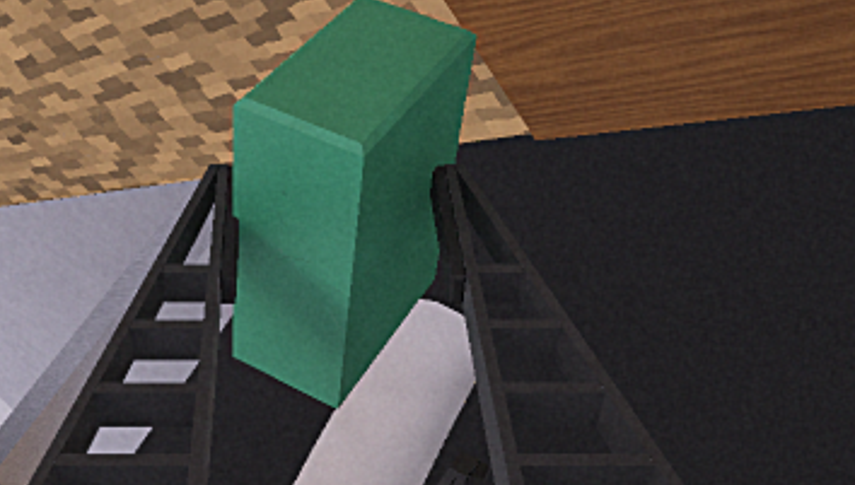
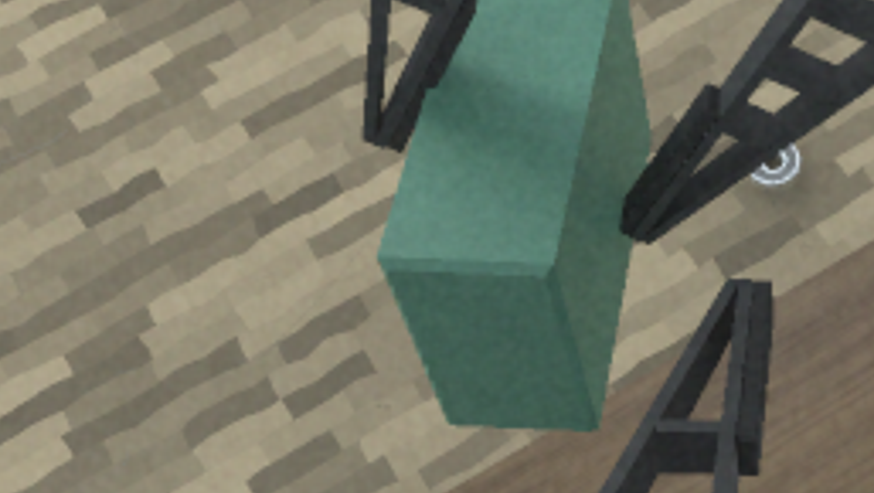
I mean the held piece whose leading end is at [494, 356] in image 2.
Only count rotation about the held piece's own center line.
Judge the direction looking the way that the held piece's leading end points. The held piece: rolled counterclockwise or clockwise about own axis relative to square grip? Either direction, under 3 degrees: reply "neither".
clockwise

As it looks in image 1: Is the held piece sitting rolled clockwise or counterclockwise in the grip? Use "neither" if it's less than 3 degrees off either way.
clockwise

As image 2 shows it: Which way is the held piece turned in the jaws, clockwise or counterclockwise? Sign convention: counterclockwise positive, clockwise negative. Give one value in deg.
31.6

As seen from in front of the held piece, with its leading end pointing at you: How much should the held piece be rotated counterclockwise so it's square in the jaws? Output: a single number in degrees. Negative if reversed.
-31.6
